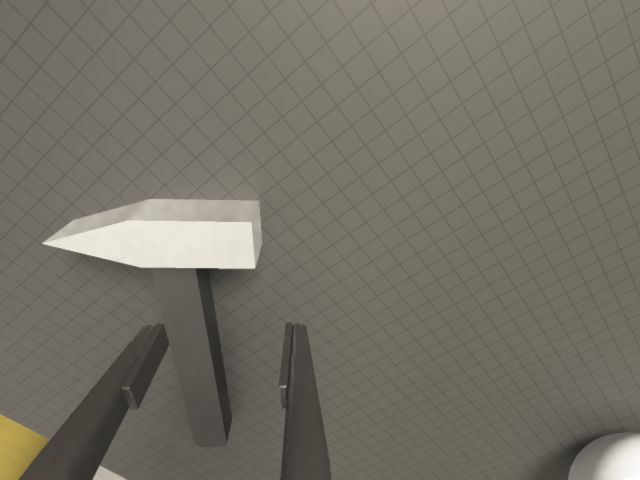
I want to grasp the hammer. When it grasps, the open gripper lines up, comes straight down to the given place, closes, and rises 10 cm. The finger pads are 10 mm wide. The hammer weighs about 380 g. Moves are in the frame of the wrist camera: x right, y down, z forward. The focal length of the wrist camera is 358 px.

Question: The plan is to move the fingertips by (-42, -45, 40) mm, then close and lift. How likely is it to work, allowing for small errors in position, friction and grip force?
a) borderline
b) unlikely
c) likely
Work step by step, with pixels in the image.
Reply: Open fingertips: (114, 217) and (205, 216)
Their height above the table: 10 mm
Way in: a finger hits the hammer at (200, 221).
Answer: b
